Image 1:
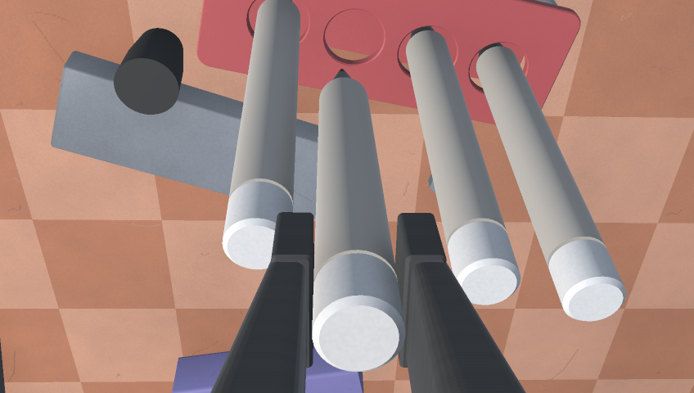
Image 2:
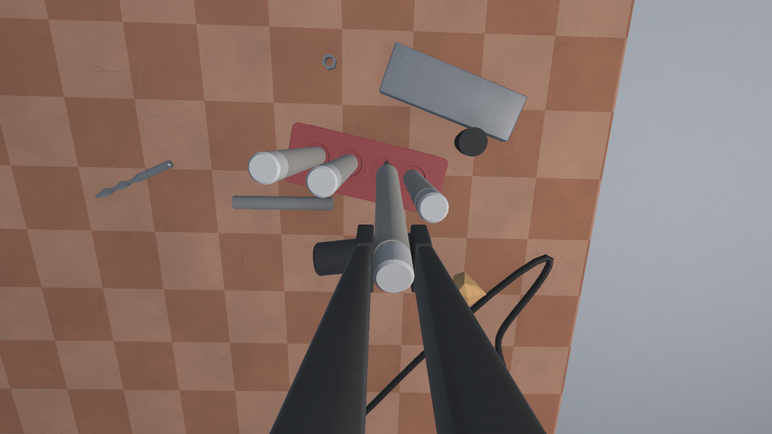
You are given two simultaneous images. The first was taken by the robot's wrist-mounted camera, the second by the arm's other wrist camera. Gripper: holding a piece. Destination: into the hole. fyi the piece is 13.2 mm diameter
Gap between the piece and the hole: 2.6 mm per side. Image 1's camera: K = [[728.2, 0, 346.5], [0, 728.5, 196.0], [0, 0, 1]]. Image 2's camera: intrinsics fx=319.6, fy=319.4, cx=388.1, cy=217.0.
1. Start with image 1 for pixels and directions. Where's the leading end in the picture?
(341, 70)
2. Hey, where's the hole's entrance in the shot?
(354, 38)
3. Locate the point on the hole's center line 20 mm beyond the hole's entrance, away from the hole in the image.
(357, 69)
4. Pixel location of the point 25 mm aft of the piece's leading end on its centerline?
(343, 96)
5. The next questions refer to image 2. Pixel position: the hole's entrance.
(380, 171)
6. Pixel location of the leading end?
(386, 161)
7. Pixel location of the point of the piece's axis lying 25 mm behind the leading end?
(387, 172)
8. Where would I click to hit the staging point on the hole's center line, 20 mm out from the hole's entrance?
(380, 174)
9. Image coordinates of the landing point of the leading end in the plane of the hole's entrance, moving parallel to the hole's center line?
(386, 161)
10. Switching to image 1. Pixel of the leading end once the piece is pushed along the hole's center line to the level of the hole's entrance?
(341, 60)
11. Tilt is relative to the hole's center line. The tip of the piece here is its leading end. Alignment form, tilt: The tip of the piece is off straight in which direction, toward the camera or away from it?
The tip is off straight by 12° away from the camera.
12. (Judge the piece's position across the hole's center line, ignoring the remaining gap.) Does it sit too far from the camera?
Yes.
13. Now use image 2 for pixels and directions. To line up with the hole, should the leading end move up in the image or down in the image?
down
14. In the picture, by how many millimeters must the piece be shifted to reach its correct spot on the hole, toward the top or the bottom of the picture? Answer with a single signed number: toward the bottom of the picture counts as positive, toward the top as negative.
+7.5 mm
